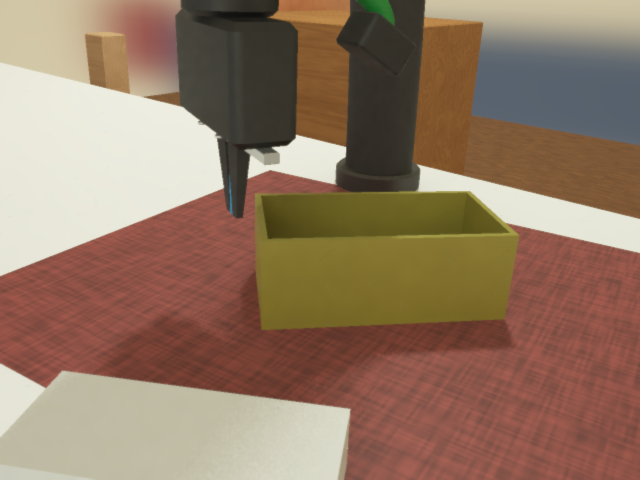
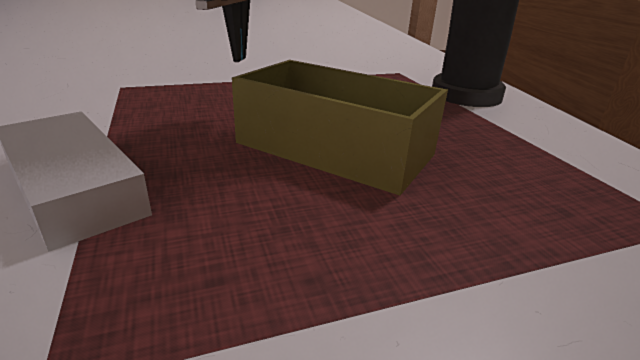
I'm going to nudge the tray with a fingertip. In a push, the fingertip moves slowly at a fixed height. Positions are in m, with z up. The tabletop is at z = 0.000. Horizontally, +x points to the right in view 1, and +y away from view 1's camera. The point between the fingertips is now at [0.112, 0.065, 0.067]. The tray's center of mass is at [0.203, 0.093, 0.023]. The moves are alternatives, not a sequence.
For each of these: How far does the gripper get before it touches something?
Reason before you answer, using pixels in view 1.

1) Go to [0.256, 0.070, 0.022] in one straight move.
Path of the gripper's tip: [234, 214] to [457, 282]
Height above the table: 0.067 m to 0.022 m
After 0.022 m, a finger hits the tray at [265, 223].
Answer: About 0.022 m

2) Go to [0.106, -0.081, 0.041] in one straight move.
Path of the gripper's tip: [234, 214] to [178, 396]
Height above the table: 0.067 m to 0.041 m
Nothing is in the way.
Answer: All the way

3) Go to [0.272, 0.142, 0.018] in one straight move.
Path of the gripper's tip: [234, 214] to [458, 244]
Height above the table: 0.067 m to 0.018 m
After 0.129 m, a finger hits the tray at [396, 193].
Answer: About 0.129 m

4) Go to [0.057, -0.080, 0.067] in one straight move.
Path of the gripper's tip: [234, 214] to [51, 340]
Height above the table: 0.067 m to 0.067 m
Nothing is in the way.
Answer: All the way

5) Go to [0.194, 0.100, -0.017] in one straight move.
Path of the gripper's tip: [234, 214] to [357, 309]
Height above the table: 0.067 m to -0.017 m
After 0.015 m, a finger hits the tray at [260, 227].
Answer: About 0.015 m
